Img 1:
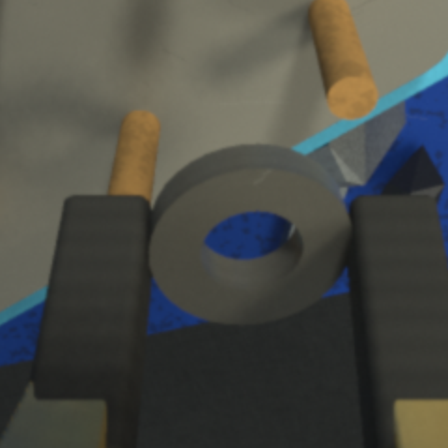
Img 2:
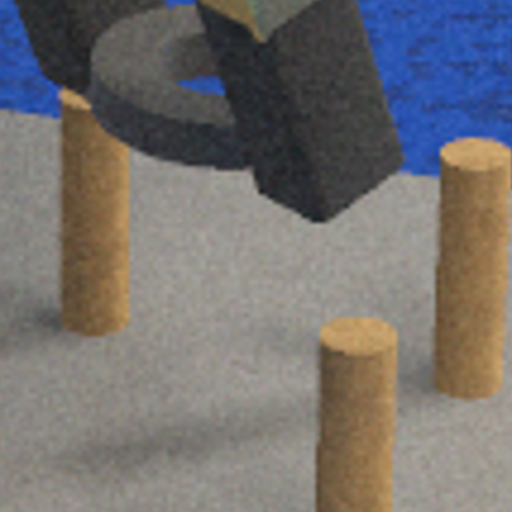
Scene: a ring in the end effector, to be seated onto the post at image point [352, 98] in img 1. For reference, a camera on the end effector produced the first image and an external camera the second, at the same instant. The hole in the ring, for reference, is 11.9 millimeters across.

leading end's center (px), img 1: (247, 222)
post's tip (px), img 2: (358, 334)
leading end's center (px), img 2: (216, 108)
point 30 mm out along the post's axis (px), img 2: (366, 45)
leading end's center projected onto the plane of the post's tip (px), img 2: (214, 287)
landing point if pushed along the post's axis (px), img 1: (243, 130)

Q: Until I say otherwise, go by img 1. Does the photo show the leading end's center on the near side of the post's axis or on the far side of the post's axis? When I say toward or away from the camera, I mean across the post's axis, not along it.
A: far side

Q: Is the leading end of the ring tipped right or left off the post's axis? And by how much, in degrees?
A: left, 4°

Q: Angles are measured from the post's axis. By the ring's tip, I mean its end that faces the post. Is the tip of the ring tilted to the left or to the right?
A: The tip is tilted to the left.

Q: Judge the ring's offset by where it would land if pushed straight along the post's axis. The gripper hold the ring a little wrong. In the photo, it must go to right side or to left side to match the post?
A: Right side

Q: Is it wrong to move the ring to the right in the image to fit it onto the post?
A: No
